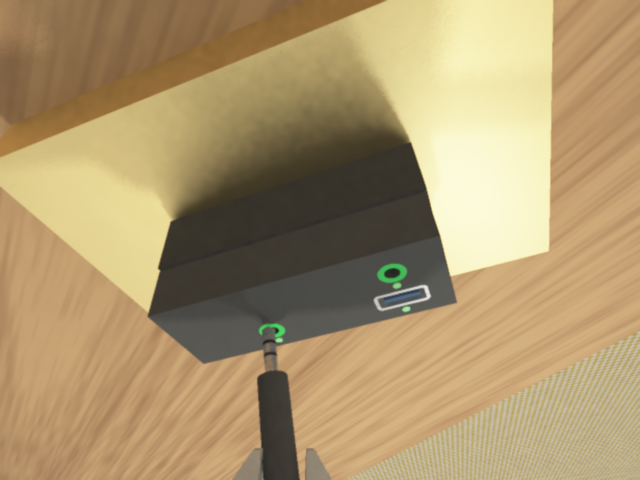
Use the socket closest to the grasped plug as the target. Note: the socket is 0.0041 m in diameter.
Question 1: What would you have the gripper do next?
Swing the grasped plug's back end 6.4° left, pivoting on its leading end. Move the grasped plug 1.1 mm right and 3.6 mm away from the camera. Then slide it straight in.
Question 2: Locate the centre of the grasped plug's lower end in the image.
[268, 328]
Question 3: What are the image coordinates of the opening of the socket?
[272, 330]
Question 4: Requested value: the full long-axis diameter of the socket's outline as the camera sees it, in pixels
15 px
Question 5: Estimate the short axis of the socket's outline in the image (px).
8 px
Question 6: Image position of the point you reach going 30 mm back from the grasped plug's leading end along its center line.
[278, 444]
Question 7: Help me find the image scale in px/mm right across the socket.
3.6
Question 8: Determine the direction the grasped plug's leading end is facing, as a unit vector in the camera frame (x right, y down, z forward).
[-0.16, -0.73, 0.67]
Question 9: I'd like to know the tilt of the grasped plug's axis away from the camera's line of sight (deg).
58.3°
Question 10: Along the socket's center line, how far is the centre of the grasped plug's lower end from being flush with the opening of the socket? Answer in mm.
1.7 mm
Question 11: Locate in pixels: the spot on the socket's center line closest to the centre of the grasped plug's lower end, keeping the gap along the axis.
[271, 336]
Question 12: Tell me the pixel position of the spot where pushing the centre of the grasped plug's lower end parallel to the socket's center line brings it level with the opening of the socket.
[268, 323]
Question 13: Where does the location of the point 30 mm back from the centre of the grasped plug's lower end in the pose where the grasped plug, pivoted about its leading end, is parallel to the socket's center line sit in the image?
[263, 445]
